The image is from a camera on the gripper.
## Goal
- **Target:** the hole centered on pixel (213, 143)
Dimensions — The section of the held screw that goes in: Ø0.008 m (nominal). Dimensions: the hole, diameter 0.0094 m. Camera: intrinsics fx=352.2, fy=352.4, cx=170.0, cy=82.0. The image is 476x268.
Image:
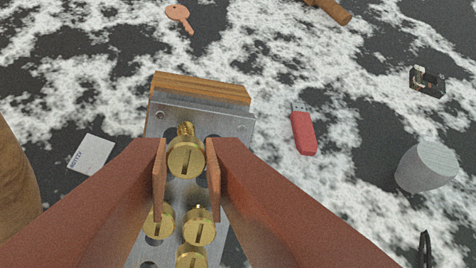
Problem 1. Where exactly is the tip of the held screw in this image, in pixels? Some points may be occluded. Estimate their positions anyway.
(186, 129)
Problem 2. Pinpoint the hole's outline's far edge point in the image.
(214, 153)
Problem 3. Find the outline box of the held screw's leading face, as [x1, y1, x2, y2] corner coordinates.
[177, 121, 194, 136]
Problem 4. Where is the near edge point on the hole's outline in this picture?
(212, 134)
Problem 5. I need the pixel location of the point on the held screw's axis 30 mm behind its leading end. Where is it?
(186, 161)
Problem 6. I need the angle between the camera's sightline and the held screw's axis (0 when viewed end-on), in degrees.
23.1°
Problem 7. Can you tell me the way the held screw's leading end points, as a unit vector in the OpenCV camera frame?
[0.04, -0.27, 0.96]
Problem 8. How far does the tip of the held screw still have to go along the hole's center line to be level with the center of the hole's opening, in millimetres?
0.2 mm
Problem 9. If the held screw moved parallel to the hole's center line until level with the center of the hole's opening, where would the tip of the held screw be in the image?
(186, 128)
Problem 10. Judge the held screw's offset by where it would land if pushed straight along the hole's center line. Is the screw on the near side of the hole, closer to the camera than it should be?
Yes
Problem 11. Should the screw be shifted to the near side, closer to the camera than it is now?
No
